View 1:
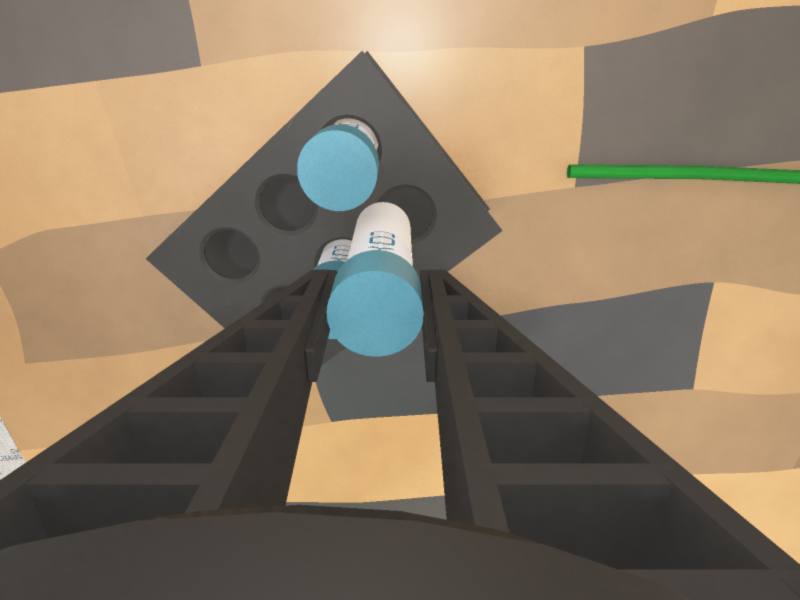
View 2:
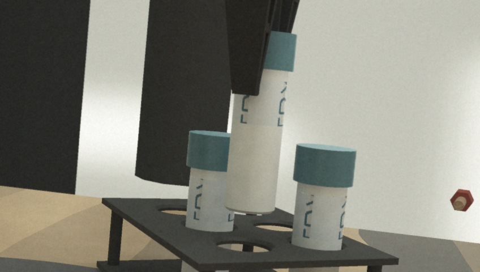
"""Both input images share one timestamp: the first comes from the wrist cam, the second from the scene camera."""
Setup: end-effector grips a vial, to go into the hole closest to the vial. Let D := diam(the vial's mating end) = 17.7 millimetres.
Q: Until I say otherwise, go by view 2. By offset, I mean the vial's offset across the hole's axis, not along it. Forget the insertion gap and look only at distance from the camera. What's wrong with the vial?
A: Too far from the camera.
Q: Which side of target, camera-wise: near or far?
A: Far.
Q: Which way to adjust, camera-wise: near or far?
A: Near.
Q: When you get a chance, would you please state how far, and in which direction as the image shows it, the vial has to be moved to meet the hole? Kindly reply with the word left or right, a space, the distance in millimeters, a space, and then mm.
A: left 0.6 mm
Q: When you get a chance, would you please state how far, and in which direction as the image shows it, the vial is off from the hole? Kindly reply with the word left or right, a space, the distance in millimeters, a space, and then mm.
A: right 0.6 mm
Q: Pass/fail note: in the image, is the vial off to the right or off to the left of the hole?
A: Off to the right
